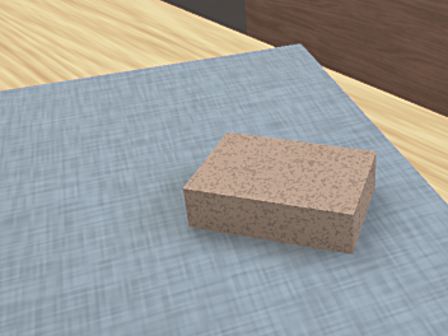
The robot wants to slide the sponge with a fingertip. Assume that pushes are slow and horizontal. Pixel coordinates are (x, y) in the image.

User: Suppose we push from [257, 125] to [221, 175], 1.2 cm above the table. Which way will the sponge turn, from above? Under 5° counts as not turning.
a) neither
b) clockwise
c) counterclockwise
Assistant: c
